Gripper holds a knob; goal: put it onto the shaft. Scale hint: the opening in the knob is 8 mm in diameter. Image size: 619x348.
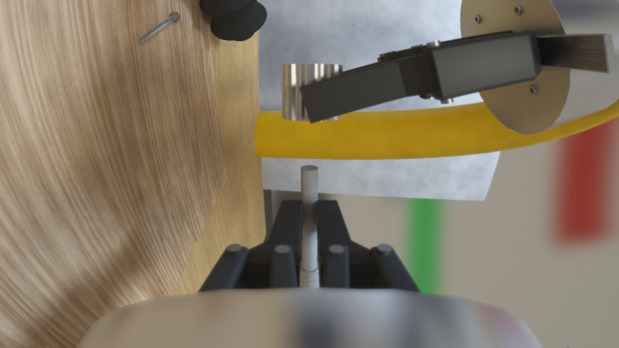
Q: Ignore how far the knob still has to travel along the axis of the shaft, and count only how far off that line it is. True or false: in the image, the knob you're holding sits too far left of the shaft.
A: False

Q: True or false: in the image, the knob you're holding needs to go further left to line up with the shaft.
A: True

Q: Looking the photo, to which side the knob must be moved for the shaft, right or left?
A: Left
